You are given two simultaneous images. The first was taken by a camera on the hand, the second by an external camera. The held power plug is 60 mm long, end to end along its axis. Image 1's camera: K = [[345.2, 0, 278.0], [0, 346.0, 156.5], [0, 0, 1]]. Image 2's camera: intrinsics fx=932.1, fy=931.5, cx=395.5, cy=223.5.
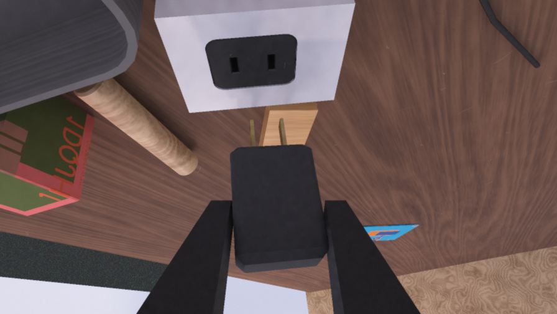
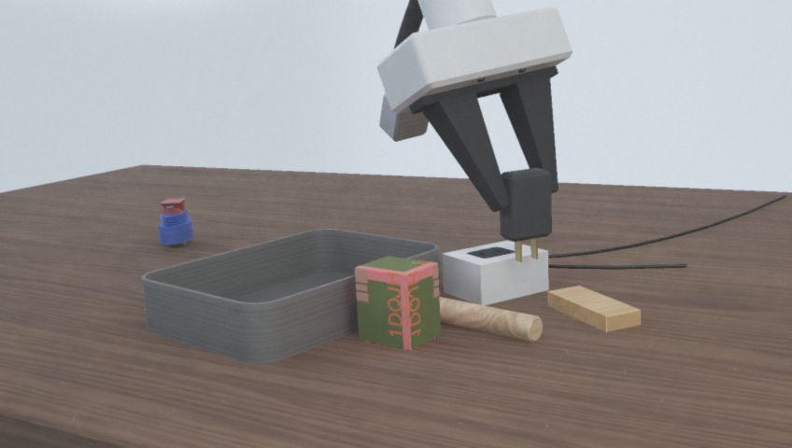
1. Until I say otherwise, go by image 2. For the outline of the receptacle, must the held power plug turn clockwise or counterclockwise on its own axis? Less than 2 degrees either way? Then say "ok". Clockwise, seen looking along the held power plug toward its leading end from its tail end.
Counterclockwise
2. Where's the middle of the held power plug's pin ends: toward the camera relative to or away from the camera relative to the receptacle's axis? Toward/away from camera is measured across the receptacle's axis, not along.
Toward
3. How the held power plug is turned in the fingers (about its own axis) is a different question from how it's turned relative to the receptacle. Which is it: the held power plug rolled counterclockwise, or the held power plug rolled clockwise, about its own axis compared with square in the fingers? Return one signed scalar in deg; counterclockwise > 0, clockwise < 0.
-5
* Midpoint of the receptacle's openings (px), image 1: [253, 64]
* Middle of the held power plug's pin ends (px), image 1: [266, 122]
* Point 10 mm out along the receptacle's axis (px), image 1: [255, 86]
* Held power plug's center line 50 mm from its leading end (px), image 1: [279, 236]
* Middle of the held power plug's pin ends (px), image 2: [526, 259]
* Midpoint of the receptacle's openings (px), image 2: [491, 252]
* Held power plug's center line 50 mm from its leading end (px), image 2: [525, 186]
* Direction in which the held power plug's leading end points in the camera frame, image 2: [0.05, 0.98, 0.20]
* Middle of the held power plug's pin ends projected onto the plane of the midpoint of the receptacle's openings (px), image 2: [526, 260]
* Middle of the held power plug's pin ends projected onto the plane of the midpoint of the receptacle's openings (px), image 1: [266, 121]
